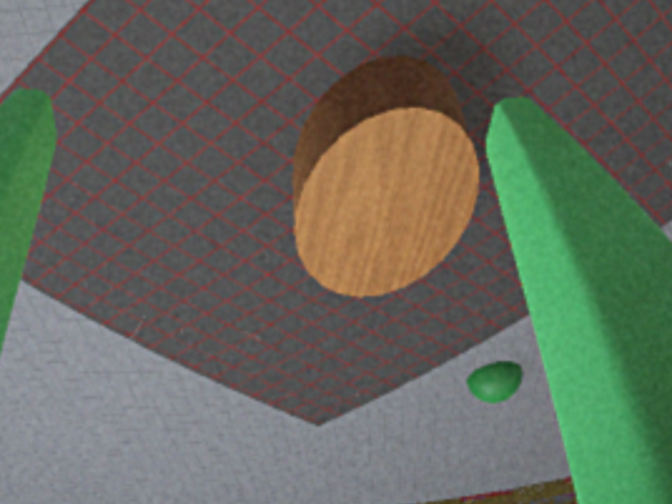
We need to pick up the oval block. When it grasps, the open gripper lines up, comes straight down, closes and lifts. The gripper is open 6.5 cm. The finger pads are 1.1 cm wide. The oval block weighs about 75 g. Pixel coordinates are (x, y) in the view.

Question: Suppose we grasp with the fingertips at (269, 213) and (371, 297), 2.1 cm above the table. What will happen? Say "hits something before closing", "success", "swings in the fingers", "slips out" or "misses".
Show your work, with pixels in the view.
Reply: Way in: clear.
The fingers overlap it by 0.7 cm from their tips.
They meet a corner or a slope.
That's too steep for friction to hold.
Answer: slips out
